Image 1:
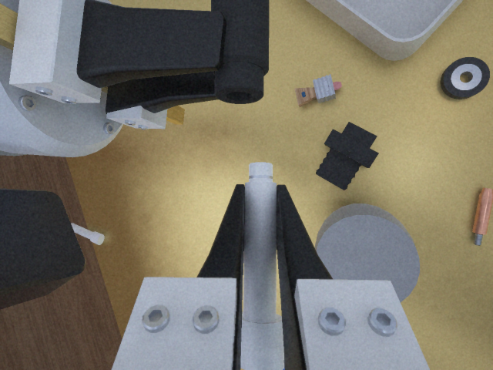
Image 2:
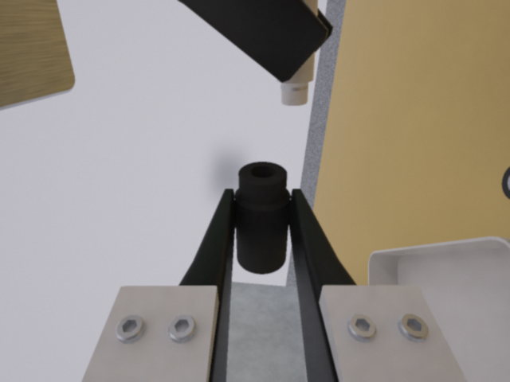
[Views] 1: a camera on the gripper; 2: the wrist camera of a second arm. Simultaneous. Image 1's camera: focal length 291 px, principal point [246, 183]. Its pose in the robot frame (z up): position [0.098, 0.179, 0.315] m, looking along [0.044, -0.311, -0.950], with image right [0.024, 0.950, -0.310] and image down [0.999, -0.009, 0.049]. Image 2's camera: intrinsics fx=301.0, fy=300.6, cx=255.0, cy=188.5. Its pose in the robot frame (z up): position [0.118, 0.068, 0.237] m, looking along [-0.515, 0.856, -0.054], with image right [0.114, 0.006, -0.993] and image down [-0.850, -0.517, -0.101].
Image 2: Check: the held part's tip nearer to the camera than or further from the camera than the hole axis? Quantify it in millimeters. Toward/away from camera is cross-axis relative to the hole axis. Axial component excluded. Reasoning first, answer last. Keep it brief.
Image 2: tip at [294, 102], hole at [262, 171]
Image 1: tip at [260, 164], hole at [239, 96]
Let g be the gap along the axis, d the offset away from image 2's camera, and s the offset to the right in image 2
s ≈ 8.2 mm
In image 2 it looks 19.8 mm out along the axis: 0.88 g + 0.47 d - 0.02 s = 19.8
In image 1 it looks 7.3 mm across the axis (right is positive): 0.96 d + 0.27 s = 7.3
Solving: g = 19.9 mm, d = 5.3 mm
Final answer: further, 5.3 mm
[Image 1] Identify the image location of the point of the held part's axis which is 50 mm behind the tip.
[259, 325]
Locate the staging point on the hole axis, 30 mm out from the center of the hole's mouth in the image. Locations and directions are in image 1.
[237, 194]
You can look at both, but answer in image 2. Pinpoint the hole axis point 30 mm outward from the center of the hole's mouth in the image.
[264, 67]
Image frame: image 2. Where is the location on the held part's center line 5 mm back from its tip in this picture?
[294, 84]
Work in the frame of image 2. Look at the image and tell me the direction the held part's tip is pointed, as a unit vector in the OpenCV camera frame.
[0.04, 0.86, 0.51]
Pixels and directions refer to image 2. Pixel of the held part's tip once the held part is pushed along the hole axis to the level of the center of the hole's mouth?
[289, 165]
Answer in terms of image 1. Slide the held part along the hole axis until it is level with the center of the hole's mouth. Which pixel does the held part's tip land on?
[261, 104]
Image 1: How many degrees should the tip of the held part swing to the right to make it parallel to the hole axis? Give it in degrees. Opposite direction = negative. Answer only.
0
